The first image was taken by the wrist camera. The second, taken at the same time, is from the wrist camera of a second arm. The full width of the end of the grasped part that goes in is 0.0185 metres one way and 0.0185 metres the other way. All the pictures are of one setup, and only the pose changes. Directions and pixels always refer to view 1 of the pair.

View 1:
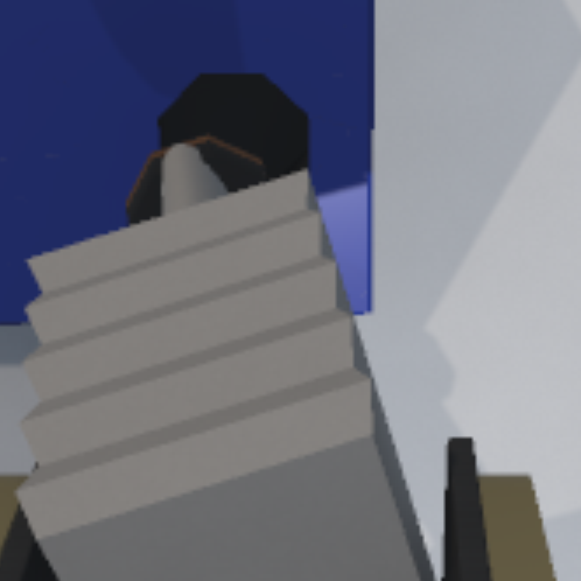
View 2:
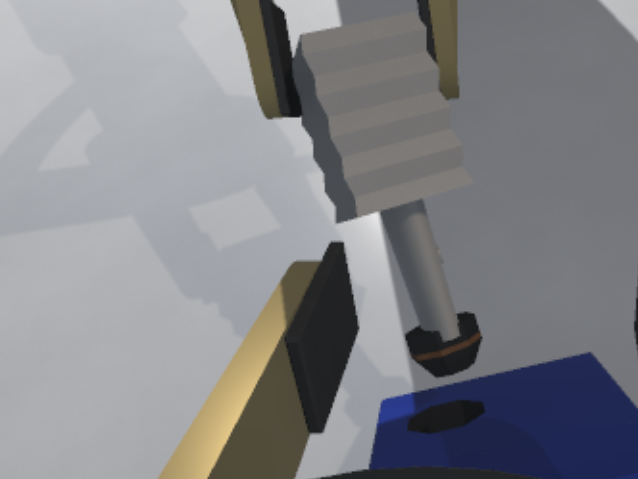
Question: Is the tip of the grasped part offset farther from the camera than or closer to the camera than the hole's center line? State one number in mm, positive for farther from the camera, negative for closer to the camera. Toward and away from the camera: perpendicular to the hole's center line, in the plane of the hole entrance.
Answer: 0.8
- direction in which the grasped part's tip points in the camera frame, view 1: [-0.16, -0.62, 0.77]

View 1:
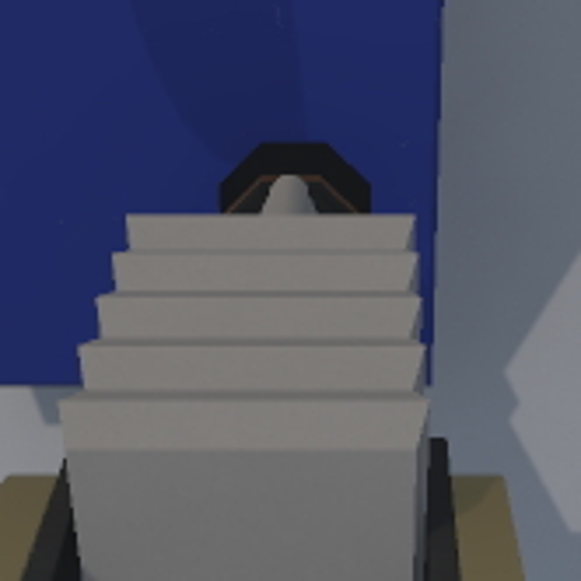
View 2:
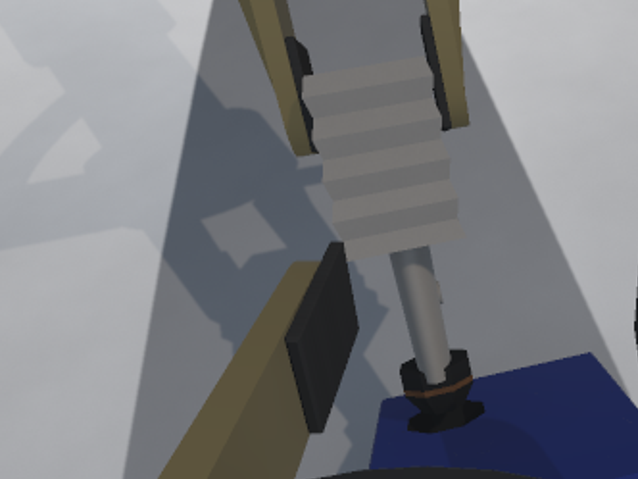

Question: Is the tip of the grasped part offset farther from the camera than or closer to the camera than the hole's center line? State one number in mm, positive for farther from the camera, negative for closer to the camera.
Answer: 0.0
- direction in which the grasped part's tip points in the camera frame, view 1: [0.00, -0.56, 0.83]

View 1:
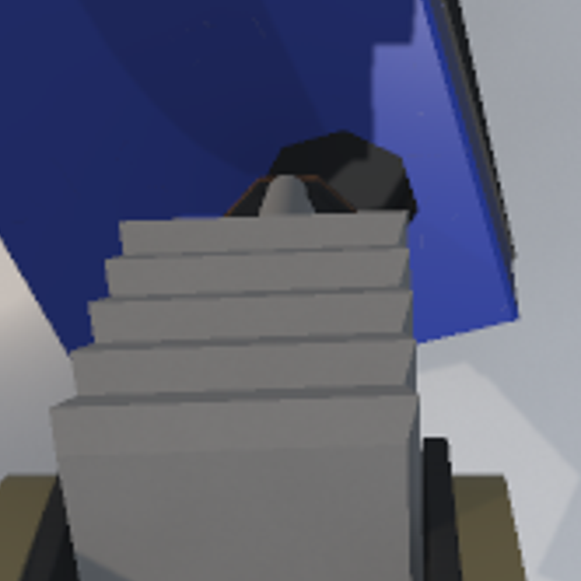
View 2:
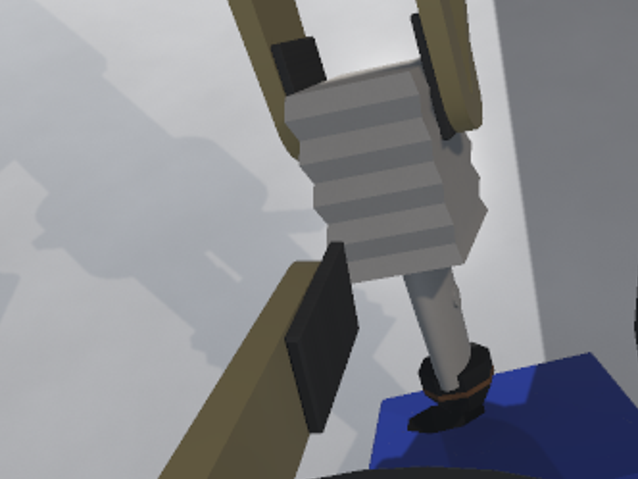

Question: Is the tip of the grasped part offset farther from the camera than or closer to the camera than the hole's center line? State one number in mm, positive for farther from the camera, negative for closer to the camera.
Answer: 1.6
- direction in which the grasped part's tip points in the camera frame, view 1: [0.00, -0.56, 0.83]
